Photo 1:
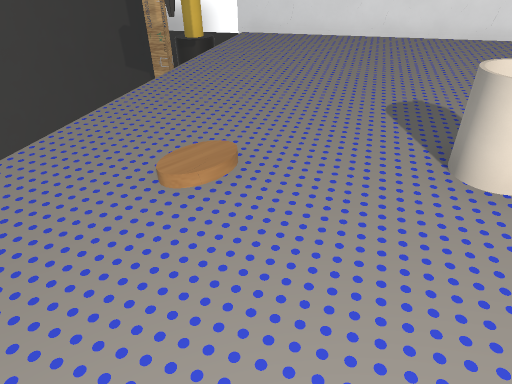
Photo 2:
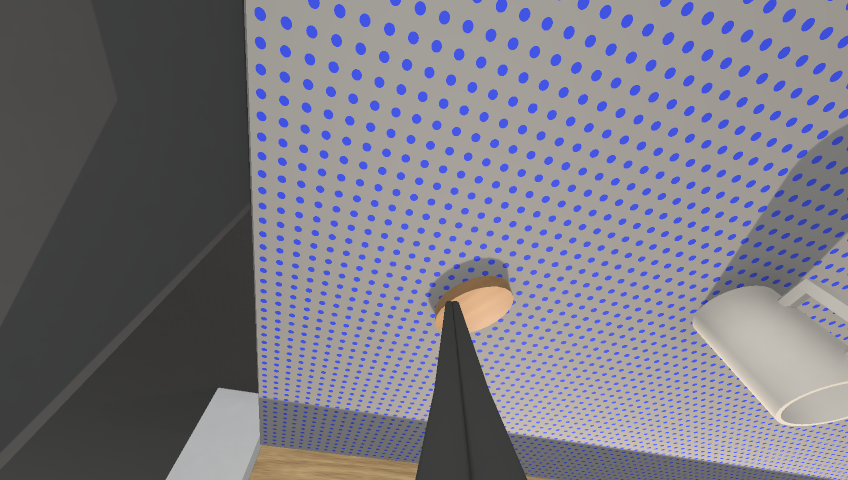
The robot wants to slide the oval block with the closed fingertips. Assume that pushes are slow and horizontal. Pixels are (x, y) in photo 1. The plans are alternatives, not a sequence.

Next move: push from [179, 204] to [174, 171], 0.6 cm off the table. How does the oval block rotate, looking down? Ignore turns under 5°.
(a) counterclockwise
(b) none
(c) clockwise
c

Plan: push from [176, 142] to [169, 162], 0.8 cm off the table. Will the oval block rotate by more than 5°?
Yes

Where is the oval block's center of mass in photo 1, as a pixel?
[199, 162]

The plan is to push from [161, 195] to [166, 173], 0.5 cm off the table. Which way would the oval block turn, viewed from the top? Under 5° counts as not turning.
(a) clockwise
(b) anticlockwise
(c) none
a

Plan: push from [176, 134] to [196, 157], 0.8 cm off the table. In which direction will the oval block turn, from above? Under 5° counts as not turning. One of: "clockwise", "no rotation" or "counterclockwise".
no rotation

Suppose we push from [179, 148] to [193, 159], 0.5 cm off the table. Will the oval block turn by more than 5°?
No.

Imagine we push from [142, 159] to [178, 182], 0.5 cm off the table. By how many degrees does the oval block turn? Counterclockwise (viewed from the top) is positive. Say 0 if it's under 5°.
34

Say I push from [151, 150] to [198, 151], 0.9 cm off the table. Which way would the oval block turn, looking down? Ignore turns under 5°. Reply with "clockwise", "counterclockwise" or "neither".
clockwise

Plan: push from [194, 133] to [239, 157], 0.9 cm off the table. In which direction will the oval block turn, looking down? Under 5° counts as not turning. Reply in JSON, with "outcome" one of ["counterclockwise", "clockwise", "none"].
{"outcome": "clockwise"}

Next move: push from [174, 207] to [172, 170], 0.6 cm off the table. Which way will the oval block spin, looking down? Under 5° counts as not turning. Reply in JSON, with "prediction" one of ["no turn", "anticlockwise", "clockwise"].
{"prediction": "clockwise"}

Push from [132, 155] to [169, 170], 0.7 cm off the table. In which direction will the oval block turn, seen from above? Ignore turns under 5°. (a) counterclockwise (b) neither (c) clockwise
a

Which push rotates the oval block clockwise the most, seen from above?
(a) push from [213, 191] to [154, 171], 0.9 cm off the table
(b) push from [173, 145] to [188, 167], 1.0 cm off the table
(a)
